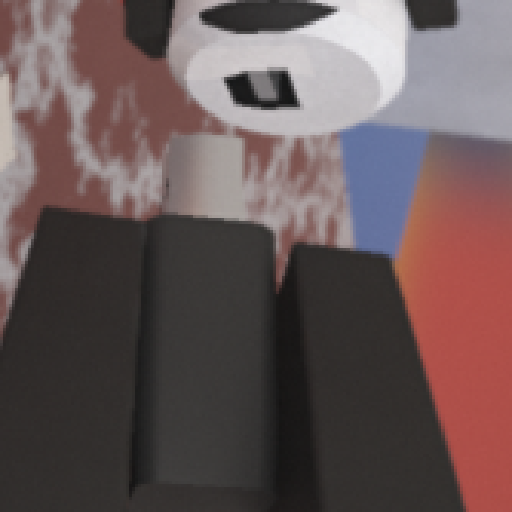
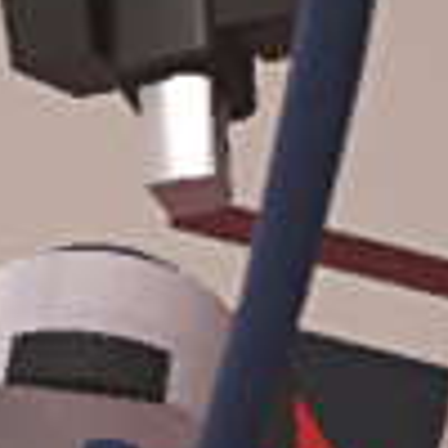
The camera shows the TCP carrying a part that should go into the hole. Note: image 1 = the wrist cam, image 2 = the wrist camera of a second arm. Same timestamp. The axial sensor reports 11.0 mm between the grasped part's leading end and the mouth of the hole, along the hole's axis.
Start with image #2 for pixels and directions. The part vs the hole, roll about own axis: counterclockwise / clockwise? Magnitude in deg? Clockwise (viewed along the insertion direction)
24° clockwise
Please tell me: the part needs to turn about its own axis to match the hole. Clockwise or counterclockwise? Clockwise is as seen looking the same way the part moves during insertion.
Counterclockwise
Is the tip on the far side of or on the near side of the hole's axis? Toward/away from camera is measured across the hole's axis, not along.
Near side
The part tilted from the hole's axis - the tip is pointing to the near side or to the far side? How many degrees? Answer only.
6° to the far side
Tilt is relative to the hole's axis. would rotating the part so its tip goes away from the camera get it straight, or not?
no
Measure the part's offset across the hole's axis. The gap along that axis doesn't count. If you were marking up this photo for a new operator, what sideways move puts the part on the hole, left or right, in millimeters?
Left, 4.1 mm
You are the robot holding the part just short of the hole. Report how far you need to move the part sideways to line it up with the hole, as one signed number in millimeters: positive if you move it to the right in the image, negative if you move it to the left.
-4.1 mm
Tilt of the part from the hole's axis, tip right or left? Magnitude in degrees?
8° right
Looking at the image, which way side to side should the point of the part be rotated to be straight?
Left
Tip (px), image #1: [201, 155]
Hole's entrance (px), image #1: [261, 90]
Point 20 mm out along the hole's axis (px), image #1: [243, 256]
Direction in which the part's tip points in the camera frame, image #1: [0.01, -0.82, 0.57]
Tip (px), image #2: [190, 196]
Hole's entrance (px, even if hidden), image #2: [133, 311]
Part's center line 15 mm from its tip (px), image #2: [184, 73]
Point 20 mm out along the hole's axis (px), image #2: [156, 154]
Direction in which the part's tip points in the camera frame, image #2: [-0.01, 0.90, -0.44]
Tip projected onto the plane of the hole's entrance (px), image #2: [178, 288]
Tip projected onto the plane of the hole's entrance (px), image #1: [213, 65]
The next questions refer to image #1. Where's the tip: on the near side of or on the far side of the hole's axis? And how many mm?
3.9 mm to the near side
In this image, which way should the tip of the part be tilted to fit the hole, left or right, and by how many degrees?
Right, 6 degrees
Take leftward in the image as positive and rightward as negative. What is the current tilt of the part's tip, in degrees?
6°
